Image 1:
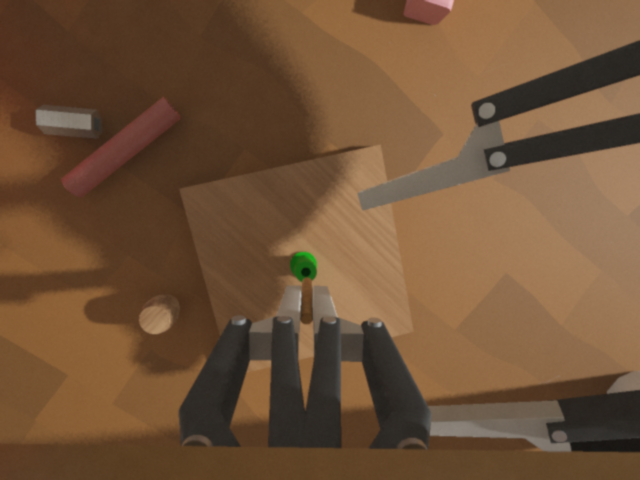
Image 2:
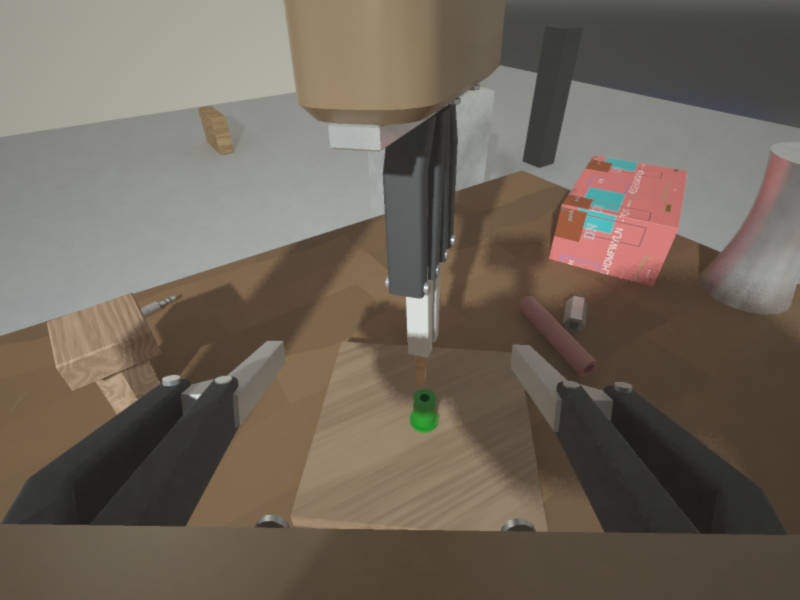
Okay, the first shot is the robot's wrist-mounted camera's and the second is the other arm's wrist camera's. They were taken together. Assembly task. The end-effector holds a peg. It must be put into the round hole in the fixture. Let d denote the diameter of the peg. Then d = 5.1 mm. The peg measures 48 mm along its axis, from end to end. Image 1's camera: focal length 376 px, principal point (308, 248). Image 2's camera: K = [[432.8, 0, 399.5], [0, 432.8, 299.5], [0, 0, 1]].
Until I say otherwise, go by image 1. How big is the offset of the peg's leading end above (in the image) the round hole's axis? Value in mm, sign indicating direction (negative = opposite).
-3

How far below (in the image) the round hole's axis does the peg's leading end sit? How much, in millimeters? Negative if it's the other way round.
3

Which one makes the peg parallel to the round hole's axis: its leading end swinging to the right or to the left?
Left

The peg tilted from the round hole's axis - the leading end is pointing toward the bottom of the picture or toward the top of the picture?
Up

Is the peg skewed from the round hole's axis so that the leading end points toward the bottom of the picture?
No
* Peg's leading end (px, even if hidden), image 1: (307, 282)
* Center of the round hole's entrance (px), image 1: (305, 272)
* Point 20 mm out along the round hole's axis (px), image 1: (309, 281)
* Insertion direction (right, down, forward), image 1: [-0.09, -0.17, 0.98]
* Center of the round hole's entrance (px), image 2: (424, 397)
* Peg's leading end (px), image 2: (420, 381)
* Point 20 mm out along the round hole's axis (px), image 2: (425, 372)
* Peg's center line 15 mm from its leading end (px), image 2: (420, 359)
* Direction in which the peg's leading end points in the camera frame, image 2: [0.02, 0.84, 0.54]
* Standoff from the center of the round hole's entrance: 12 mm
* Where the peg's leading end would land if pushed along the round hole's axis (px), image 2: (420, 396)
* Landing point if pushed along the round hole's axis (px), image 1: (305, 276)
